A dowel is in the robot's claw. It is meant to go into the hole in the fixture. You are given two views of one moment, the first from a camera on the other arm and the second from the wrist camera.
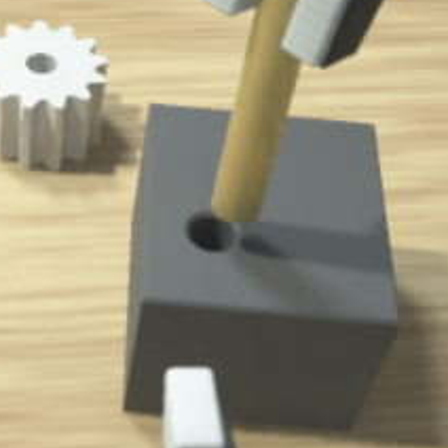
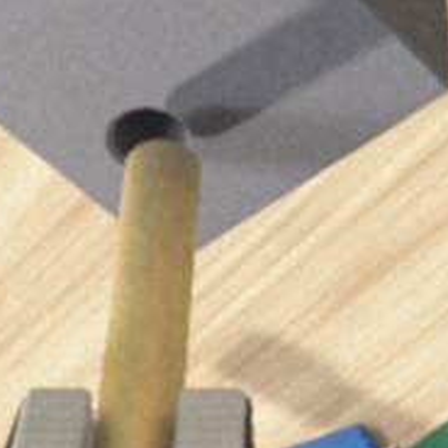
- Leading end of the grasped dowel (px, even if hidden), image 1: (235, 208)
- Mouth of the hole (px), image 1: (213, 231)
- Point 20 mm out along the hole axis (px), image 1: (232, 151)
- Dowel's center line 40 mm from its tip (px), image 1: (282, 23)
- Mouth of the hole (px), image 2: (148, 141)
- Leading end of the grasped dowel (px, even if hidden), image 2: (163, 165)
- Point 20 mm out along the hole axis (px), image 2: (136, 255)
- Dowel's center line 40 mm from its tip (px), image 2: (139, 424)
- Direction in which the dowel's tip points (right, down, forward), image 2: [0.00, -0.75, 0.67]
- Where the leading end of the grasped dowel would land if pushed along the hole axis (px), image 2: (167, 129)
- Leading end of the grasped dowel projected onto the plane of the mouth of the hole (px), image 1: (229, 233)
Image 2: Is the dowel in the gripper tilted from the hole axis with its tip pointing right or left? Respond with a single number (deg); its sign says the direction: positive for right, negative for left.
0
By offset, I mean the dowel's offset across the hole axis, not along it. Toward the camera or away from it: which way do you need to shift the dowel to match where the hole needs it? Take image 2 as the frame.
Away
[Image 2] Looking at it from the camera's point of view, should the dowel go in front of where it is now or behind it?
behind
